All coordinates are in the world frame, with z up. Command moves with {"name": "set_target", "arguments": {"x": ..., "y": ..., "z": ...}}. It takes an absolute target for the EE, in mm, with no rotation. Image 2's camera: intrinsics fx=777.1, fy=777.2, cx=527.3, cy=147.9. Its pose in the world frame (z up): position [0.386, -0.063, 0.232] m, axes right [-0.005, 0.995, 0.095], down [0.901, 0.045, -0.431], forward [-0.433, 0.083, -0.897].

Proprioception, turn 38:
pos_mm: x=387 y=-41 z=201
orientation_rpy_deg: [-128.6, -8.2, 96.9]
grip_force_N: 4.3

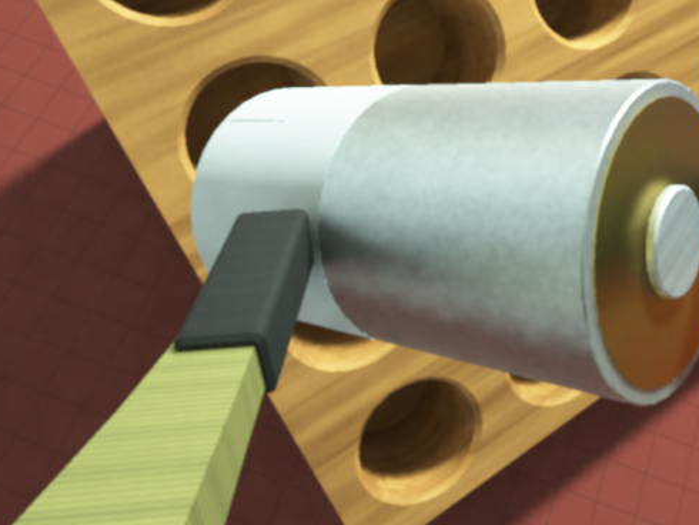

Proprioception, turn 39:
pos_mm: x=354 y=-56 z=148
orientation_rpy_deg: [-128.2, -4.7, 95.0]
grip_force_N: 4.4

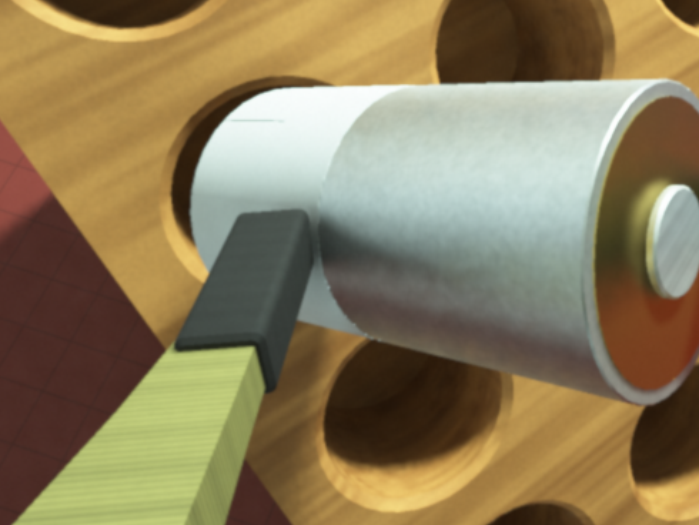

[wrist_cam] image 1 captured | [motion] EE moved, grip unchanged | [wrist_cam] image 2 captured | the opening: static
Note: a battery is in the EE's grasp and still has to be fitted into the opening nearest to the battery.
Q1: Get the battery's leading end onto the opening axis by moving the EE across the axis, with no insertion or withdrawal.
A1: {"name": "set_target", "arguments": {"x": 355, "y": -55, "z": 147}}

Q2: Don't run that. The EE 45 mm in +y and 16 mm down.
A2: {"name": "set_target", "arguments": {"x": 354, "y": -11, "z": 132}}
